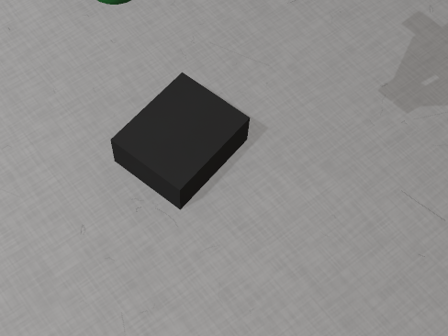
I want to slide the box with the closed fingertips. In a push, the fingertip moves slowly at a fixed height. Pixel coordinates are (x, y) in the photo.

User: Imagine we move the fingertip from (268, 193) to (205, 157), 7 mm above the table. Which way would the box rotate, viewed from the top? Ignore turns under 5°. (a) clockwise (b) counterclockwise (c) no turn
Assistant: c
